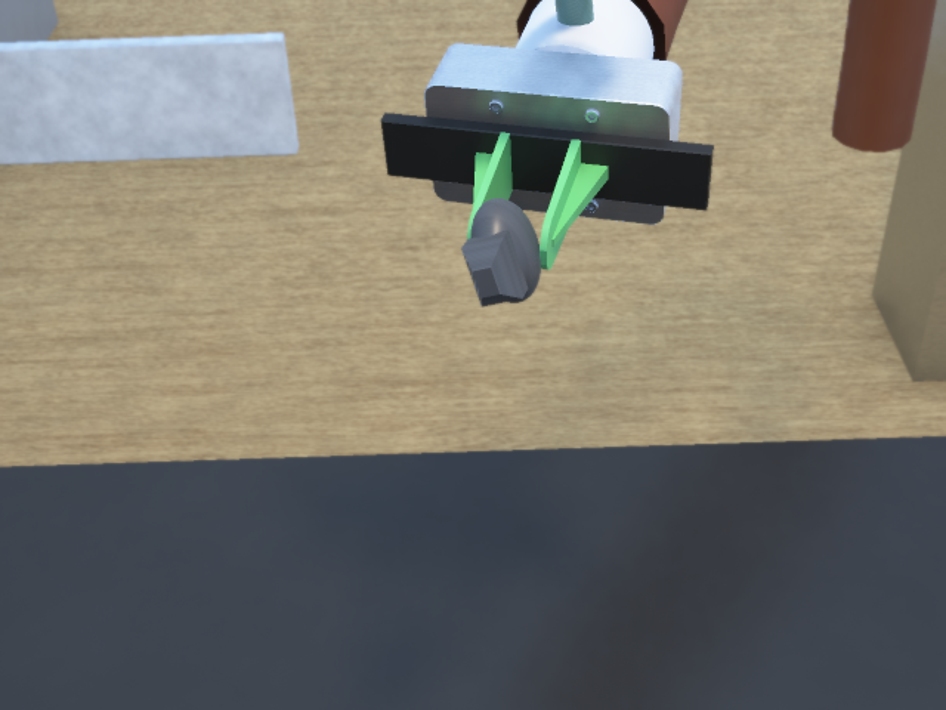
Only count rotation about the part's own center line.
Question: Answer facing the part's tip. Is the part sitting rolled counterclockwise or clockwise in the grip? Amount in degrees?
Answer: Counterclockwise, 19.9 deg
